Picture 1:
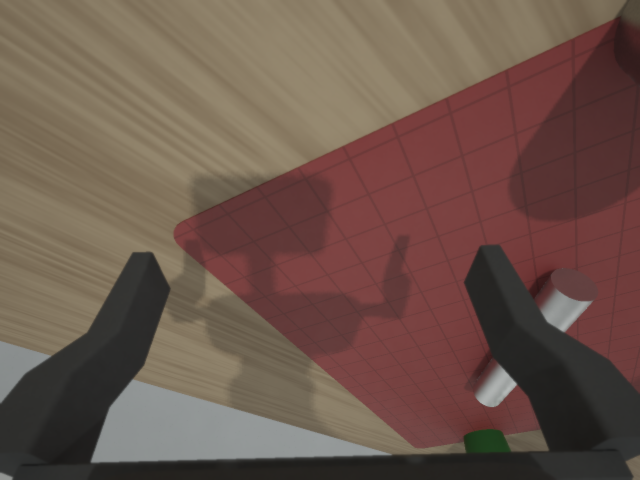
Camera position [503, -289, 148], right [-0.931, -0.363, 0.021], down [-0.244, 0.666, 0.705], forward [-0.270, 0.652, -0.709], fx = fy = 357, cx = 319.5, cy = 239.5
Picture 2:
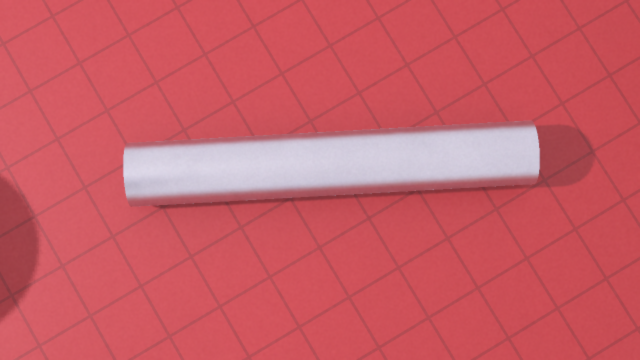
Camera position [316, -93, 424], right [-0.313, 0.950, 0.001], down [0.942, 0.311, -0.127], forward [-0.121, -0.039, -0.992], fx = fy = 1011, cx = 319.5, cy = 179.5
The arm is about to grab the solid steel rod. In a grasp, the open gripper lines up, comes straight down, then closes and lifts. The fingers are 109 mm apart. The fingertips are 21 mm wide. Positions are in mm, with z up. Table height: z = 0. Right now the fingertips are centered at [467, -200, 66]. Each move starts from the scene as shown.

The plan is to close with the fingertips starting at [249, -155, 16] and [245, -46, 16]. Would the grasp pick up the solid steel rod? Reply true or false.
false

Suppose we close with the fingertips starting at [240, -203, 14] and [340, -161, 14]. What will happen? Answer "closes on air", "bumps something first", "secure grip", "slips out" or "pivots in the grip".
pivots in the grip
